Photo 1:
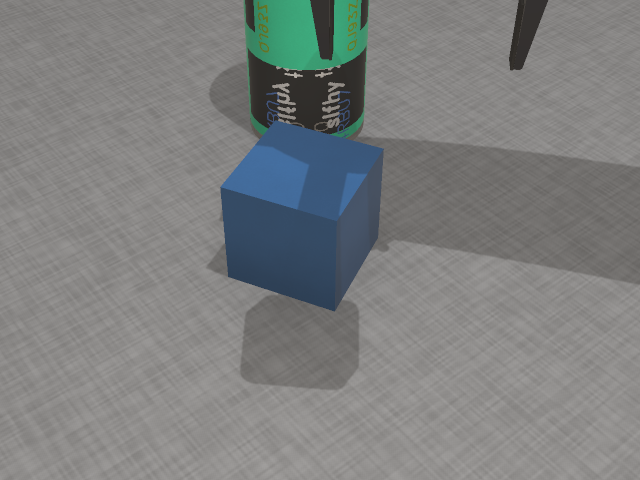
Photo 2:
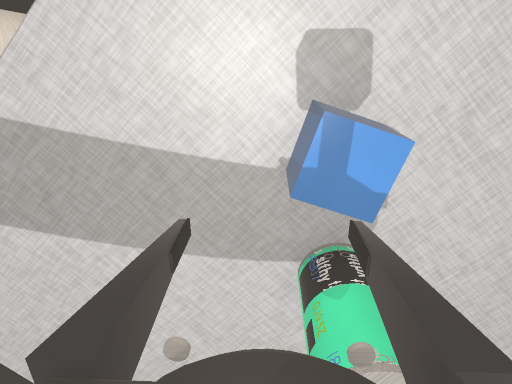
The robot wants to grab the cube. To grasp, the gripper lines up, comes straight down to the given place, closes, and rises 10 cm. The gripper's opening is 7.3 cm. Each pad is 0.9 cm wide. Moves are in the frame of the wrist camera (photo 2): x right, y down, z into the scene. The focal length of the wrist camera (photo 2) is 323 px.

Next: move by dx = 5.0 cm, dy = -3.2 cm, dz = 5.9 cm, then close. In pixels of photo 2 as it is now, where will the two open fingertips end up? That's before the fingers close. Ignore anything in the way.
[285, 167] and [400, 167]

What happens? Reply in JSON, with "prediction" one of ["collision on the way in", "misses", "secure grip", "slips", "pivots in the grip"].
{"prediction": "secure grip"}
